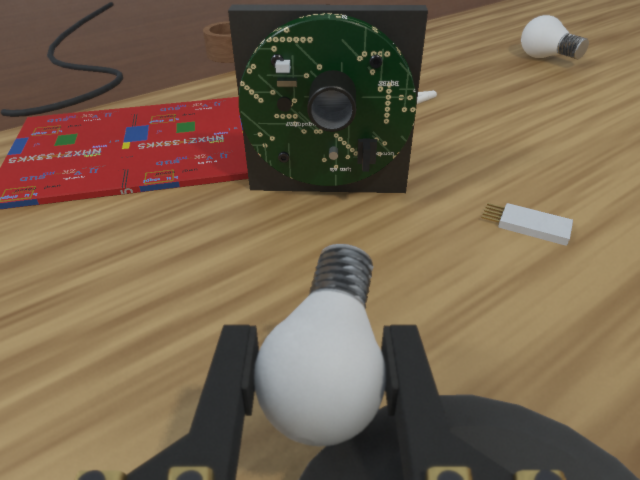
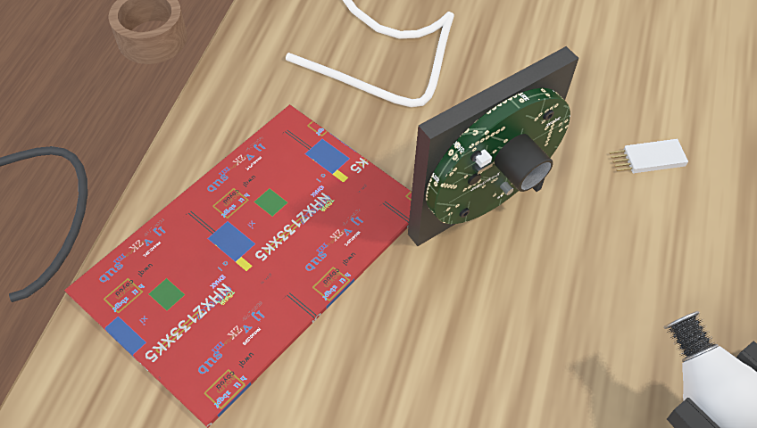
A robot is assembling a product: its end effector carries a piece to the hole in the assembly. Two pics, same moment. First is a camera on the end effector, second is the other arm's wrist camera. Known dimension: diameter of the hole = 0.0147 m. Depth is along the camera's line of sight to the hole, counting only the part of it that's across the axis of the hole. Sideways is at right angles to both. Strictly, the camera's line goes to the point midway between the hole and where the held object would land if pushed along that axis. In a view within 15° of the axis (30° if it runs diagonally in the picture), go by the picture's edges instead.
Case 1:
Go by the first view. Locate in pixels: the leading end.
(346, 259)
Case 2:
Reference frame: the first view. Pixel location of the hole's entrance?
(331, 110)
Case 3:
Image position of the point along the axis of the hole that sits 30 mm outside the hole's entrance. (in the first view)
(328, 152)
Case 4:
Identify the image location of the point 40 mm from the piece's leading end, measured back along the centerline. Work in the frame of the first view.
(310, 418)
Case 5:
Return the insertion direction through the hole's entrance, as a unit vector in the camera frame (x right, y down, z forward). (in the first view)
[0.05, -0.64, 0.77]
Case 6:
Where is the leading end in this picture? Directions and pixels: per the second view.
(680, 318)
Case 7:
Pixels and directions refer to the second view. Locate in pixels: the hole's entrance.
(536, 176)
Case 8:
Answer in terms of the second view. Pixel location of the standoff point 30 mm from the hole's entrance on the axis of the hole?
(588, 231)
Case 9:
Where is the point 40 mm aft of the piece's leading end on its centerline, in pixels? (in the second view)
(740, 424)
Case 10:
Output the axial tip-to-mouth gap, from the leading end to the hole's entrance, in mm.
74.0 mm
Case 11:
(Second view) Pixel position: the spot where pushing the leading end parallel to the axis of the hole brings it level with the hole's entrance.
(545, 176)
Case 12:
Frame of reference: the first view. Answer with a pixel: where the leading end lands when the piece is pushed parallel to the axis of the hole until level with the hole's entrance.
(347, 123)
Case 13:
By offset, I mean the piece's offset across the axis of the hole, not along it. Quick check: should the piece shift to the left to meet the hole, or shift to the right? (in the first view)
It should shift to the left.
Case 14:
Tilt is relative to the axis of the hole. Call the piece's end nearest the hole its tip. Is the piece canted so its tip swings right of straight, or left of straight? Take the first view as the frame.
Right
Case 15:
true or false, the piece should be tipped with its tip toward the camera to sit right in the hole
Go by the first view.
false
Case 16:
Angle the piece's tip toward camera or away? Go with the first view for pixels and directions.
away
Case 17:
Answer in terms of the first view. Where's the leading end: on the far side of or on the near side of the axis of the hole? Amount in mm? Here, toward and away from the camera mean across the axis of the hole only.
far side, 5.1 mm
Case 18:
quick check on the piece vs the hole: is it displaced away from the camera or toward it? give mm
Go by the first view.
away from the camera, 5.1 mm
